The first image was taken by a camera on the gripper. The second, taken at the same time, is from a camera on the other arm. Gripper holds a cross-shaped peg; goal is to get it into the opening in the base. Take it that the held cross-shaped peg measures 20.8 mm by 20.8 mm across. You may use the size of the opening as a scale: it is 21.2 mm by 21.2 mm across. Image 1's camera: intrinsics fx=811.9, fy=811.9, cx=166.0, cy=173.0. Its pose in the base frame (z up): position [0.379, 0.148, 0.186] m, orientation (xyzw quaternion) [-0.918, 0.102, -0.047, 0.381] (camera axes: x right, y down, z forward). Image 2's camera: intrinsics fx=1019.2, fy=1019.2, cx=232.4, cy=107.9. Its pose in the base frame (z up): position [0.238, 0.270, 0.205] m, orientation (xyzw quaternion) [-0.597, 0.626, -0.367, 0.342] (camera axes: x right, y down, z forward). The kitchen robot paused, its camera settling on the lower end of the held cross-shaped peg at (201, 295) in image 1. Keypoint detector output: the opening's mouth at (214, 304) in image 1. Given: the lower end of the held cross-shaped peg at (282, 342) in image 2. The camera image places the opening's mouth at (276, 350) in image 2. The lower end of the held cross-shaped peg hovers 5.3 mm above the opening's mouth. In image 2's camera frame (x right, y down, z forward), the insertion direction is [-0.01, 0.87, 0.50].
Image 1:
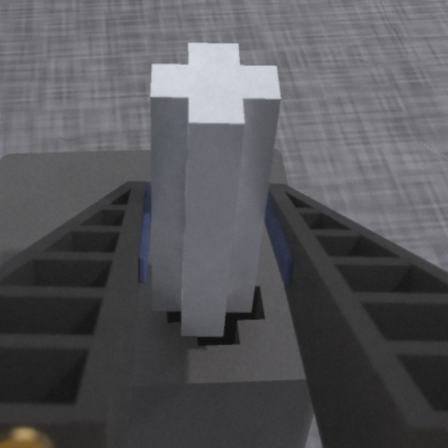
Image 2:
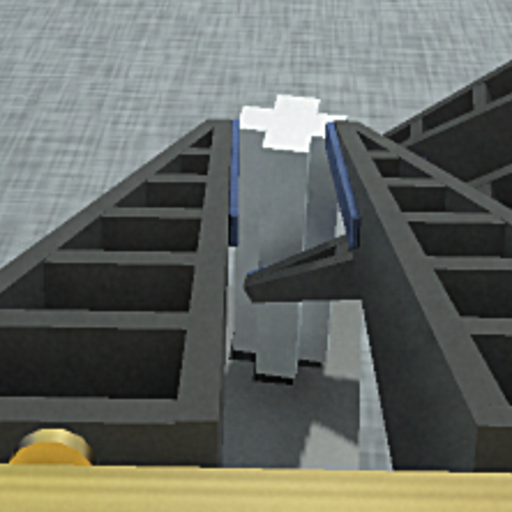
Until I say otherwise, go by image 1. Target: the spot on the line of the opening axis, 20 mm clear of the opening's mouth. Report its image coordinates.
(219, 245)
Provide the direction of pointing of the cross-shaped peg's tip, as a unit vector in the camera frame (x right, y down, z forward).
[-0.01, 0.71, 0.71]
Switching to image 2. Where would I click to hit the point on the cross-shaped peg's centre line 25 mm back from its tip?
(286, 254)
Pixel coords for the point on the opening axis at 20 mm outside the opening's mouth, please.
(279, 282)
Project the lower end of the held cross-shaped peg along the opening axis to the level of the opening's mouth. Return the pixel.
(281, 360)
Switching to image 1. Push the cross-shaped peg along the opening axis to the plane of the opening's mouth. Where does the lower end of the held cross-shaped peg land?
(200, 309)
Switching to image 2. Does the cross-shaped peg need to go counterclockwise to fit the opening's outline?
Yes
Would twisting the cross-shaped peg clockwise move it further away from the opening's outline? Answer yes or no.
Yes
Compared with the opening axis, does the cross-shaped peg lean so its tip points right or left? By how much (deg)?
0.0°
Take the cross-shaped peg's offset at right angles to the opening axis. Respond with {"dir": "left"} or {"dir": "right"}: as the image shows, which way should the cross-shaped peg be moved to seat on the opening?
{"dir": "left"}
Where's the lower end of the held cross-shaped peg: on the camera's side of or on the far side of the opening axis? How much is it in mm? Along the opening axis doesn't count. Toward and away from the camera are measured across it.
3 mm to the camera's side
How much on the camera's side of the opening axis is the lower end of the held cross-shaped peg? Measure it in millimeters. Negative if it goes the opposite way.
3
